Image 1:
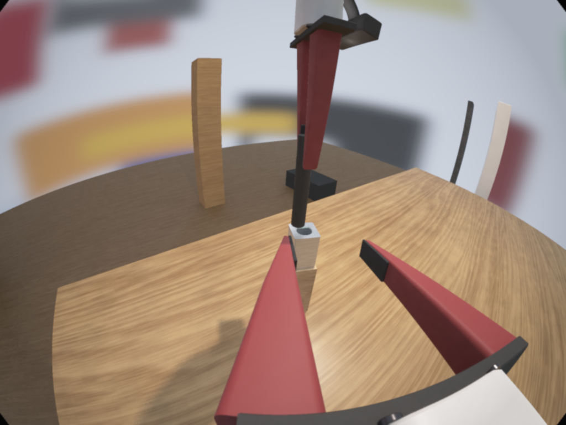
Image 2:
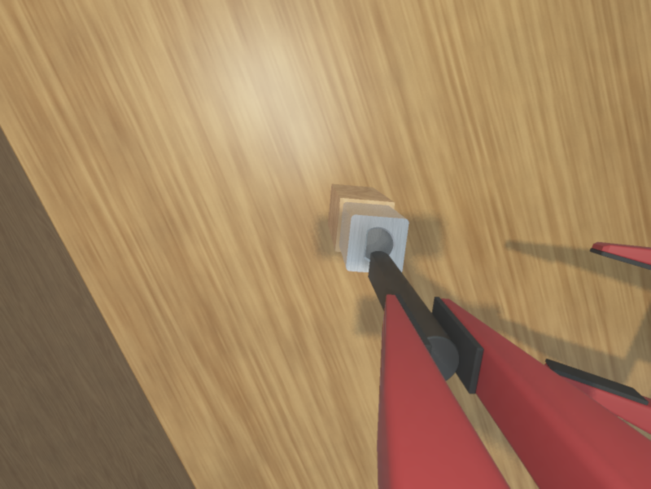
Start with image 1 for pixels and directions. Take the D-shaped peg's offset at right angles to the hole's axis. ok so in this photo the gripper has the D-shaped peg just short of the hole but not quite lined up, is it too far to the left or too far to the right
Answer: too far to the left
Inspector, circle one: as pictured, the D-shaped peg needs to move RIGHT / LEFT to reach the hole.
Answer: Right
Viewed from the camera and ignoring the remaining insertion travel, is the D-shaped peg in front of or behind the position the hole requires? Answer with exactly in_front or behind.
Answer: in_front
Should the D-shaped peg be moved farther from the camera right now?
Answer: Yes
